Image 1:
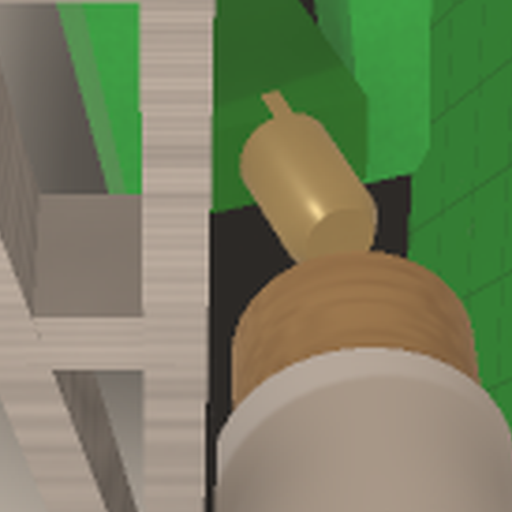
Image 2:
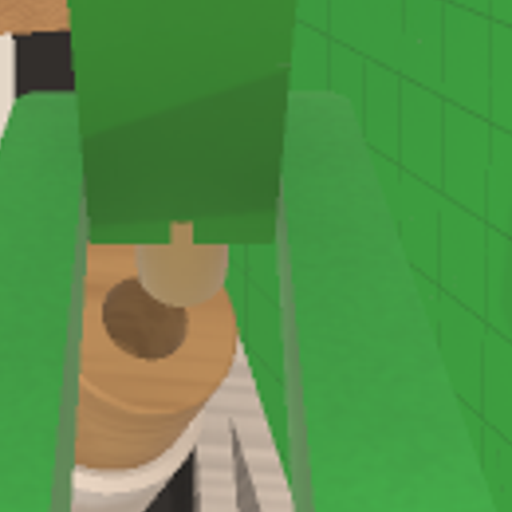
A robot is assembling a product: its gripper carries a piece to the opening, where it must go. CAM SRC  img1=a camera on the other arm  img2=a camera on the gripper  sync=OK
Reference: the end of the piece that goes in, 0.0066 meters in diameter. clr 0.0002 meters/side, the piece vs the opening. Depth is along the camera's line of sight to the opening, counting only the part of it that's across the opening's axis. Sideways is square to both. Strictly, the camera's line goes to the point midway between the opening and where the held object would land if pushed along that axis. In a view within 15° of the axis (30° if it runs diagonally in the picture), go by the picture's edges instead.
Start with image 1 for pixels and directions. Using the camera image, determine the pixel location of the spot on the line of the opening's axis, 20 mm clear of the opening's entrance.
(337, 187)
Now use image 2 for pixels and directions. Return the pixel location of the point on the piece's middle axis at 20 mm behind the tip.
(182, 133)
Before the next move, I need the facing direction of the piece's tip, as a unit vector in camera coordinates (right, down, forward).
[0.00, 0.59, 0.80]
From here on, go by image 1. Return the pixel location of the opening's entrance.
(352, 352)
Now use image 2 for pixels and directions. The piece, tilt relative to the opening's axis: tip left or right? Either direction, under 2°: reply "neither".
right
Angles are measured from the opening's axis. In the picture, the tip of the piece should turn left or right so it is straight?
left
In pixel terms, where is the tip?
(182, 276)
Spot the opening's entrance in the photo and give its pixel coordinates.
(145, 317)
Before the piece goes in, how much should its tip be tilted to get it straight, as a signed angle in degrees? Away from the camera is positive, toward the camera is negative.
-10.2°
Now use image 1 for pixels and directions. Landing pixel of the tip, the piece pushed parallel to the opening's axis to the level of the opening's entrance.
(347, 330)
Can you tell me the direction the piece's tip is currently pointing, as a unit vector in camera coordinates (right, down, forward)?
[0.30, 0.70, -0.65]
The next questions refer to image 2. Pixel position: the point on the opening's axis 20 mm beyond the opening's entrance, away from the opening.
(227, 192)
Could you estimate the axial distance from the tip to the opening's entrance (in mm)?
10
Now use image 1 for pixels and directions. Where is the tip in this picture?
(340, 241)
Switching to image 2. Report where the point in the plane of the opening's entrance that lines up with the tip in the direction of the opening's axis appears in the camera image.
(141, 337)
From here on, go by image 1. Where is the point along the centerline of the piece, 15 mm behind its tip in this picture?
(266, 128)
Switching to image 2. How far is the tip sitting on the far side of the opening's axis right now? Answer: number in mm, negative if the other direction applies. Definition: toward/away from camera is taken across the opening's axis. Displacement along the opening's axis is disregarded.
-2
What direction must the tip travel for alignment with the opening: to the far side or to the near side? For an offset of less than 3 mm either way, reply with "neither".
neither
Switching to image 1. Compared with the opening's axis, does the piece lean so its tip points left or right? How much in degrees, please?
17.5° right
